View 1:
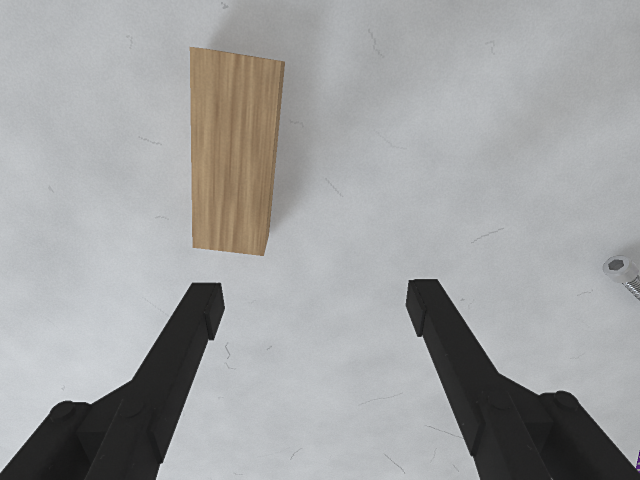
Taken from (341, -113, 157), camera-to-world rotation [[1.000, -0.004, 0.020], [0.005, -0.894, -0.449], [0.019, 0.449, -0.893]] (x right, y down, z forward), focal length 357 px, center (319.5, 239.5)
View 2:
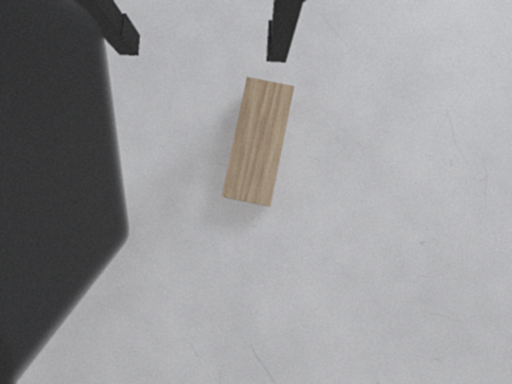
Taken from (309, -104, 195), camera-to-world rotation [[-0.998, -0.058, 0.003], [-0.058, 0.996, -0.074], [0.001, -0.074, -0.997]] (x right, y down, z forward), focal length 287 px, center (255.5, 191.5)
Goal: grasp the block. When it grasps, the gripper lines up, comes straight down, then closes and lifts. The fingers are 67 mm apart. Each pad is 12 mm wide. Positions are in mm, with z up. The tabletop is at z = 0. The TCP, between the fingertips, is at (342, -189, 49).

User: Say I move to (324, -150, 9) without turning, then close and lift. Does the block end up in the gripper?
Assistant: Yes
